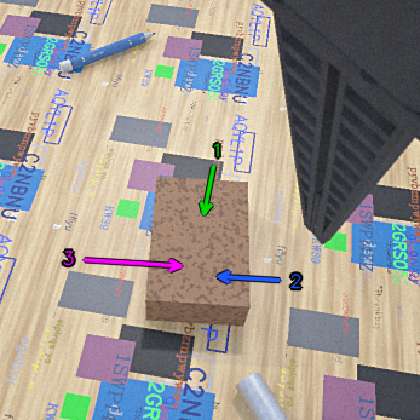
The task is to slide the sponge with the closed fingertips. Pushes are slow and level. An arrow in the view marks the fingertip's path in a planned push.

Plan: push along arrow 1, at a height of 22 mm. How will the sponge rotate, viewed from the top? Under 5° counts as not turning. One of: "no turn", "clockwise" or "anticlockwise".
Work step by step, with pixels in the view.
The push goes from (213, 166) to (204, 213).
In the view, it goes mostly down.
The center of mass is at (198, 248). Projected to the push's height, it's at (199, 243).
The push's line passes through the center of mass.
Pushing down, through the center of mass, slides it with almost no turn.
Answer: no turn
